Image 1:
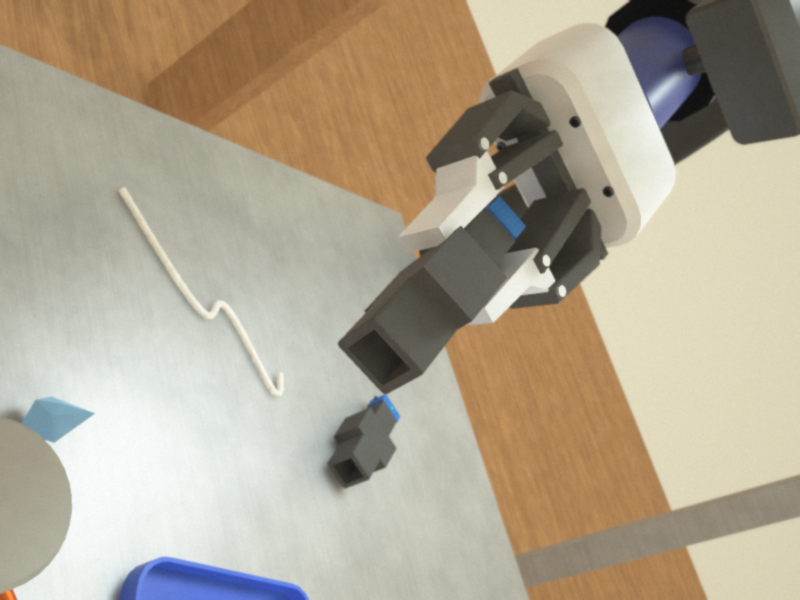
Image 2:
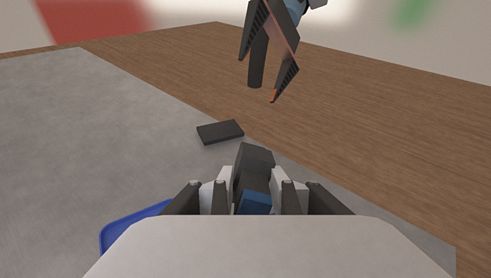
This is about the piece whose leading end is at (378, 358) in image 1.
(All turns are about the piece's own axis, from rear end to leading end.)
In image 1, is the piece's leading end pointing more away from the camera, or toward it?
toward
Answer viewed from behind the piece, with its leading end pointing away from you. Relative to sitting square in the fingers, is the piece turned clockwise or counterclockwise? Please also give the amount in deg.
clockwise, 16°
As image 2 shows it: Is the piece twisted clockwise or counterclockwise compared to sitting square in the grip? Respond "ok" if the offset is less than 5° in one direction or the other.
clockwise
